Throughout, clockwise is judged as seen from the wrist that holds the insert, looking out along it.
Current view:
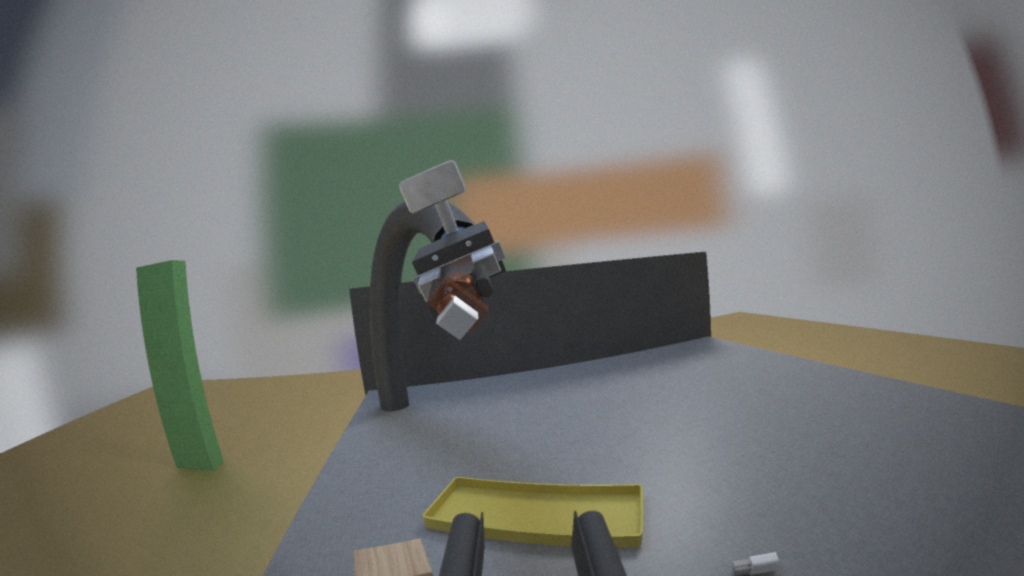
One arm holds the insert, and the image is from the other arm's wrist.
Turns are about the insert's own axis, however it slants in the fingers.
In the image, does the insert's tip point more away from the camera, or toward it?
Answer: Toward
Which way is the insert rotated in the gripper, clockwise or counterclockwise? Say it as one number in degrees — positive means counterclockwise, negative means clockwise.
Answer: -29
